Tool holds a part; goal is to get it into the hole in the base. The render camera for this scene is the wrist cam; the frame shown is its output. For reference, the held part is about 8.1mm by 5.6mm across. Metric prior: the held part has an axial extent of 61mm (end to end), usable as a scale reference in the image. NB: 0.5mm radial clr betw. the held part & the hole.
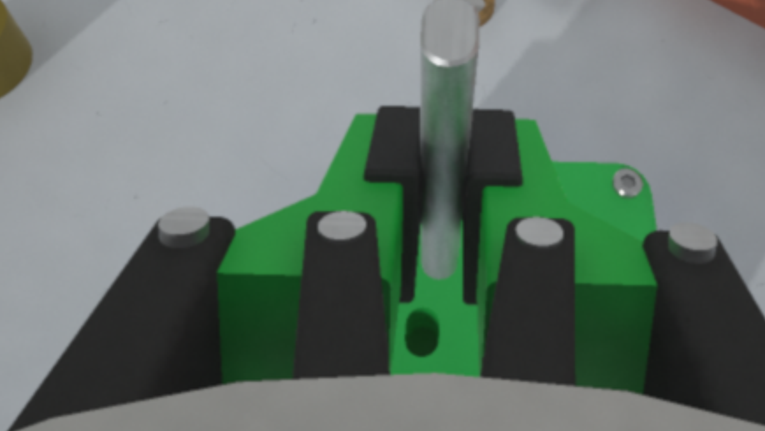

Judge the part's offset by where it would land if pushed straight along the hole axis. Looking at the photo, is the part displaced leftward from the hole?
No
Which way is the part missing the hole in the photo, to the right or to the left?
It's missing it to the right.
